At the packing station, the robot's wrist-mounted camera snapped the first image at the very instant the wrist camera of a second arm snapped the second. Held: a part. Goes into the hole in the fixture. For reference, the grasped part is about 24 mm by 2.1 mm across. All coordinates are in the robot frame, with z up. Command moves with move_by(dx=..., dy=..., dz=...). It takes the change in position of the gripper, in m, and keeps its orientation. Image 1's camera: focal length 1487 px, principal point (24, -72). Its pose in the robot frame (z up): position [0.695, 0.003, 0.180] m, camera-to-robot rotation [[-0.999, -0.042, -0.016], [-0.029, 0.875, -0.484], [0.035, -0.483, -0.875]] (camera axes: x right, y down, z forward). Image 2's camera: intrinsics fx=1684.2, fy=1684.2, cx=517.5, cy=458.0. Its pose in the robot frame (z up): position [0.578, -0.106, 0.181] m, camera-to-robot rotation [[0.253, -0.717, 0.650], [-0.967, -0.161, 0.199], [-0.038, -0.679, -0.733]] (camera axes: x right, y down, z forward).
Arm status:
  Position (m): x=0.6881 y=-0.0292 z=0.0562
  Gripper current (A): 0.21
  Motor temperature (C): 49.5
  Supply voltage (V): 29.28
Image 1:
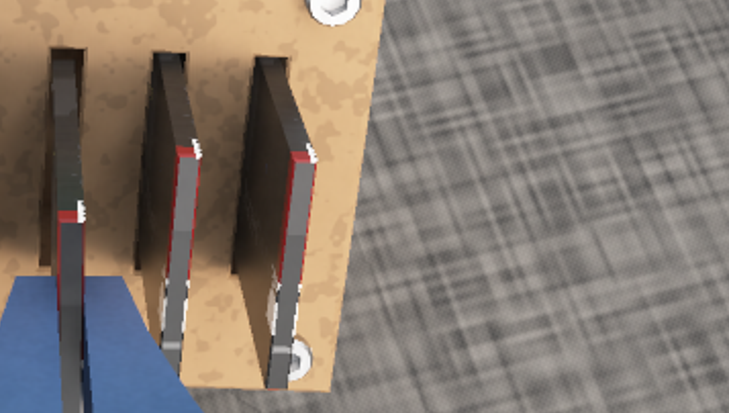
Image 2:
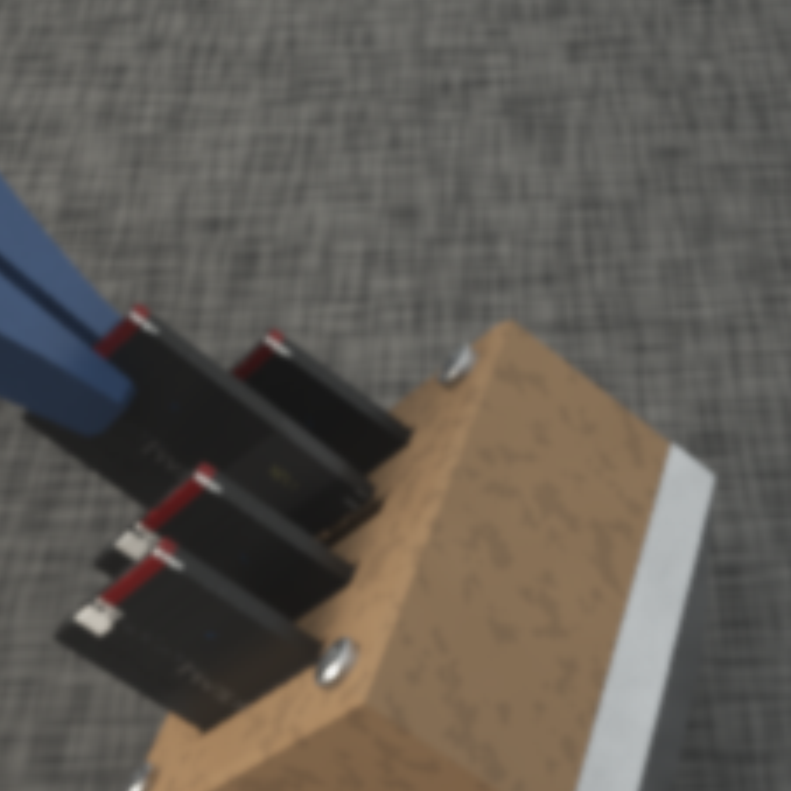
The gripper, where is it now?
x=0.6881 y=-0.0292 z=0.0562

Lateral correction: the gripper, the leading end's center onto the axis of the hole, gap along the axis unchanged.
move_by(dx=0.0001, dy=0.0000, dz=0.0000)
